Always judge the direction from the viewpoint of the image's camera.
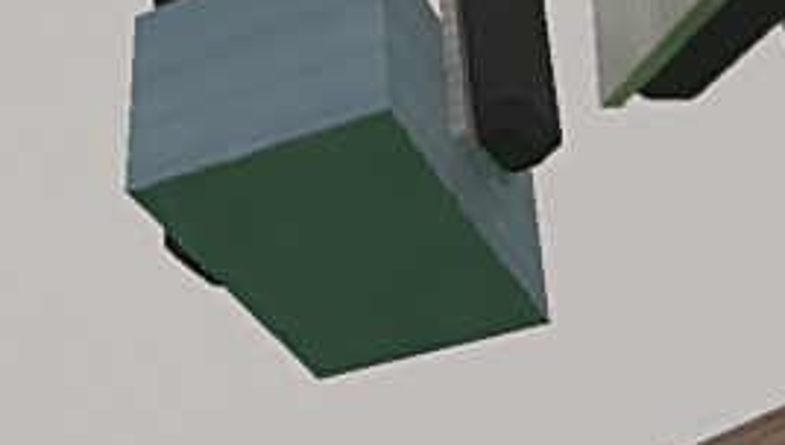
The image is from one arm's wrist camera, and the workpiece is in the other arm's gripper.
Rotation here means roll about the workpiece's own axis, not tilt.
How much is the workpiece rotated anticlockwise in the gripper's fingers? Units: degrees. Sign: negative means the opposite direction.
-7.8

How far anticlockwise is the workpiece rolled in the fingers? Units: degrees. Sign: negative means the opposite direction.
-7.8

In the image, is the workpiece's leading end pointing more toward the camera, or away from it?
toward
